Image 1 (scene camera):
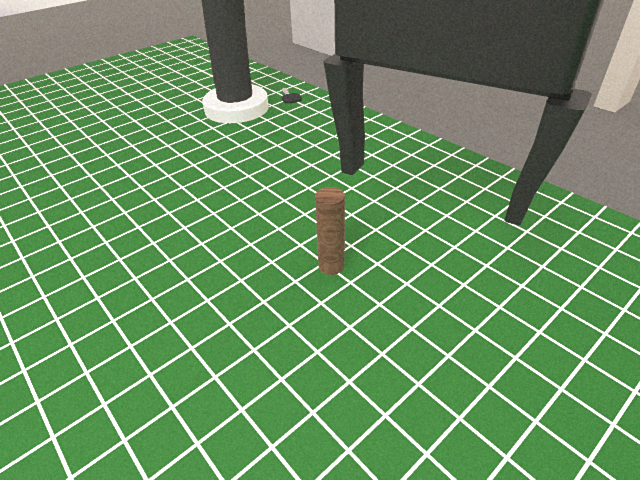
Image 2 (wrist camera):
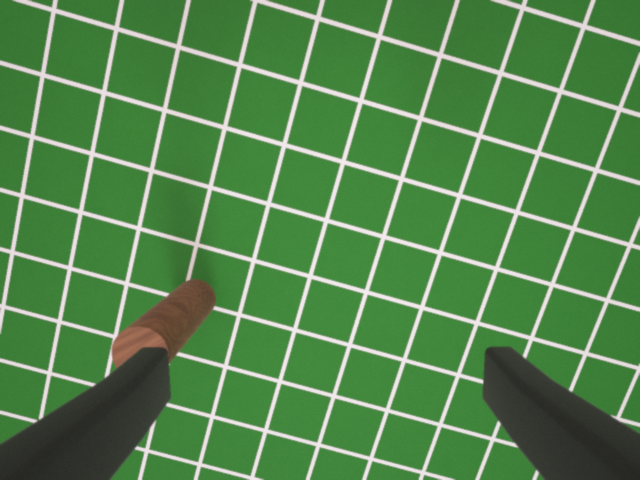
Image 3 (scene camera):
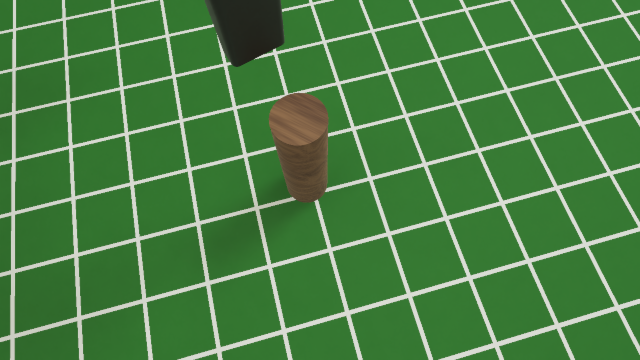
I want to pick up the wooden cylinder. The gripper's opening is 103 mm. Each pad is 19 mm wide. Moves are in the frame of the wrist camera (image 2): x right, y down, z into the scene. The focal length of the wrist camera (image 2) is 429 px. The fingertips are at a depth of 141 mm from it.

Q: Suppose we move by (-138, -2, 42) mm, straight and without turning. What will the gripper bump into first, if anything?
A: The wooden cylinder

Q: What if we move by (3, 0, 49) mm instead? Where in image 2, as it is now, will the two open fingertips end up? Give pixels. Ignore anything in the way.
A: (214, 340) and (447, 339)

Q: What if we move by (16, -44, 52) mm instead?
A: (246, 240) and (475, 239)

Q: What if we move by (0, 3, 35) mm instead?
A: (199, 354) and (451, 354)

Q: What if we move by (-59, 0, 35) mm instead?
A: (56, 348) and (306, 347)
